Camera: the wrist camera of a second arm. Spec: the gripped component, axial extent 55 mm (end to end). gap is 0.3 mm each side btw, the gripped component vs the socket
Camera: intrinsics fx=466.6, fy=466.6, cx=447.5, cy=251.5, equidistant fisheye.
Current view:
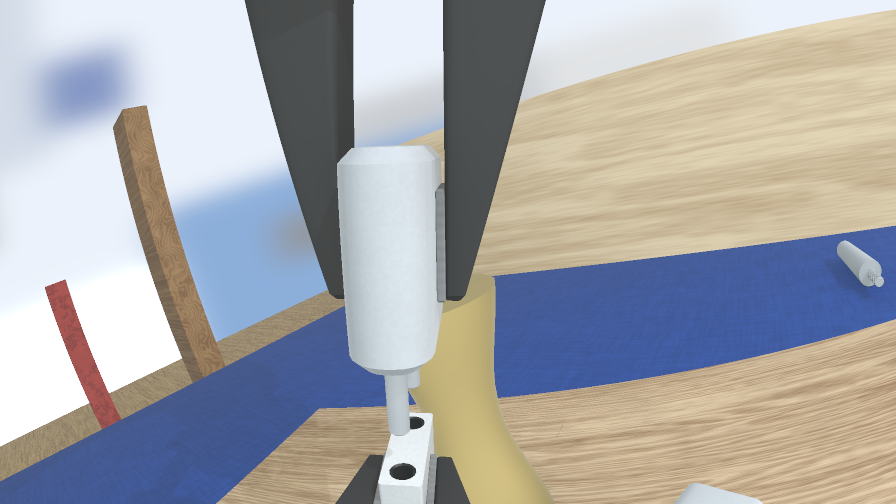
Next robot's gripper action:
It's lined up and straight, so push it straight in.

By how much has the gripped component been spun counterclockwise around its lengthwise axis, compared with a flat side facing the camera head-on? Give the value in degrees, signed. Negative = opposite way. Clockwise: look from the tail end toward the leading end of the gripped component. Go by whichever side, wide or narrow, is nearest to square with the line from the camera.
-9
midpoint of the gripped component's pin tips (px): (405, 406)
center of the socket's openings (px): (408, 445)
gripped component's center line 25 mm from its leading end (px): (400, 300)
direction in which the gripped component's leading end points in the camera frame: [0.01, 0.97, 0.24]
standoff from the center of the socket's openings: 10.9 mm
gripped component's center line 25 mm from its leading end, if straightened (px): (400, 300)
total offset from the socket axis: 0.0 mm
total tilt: 0°
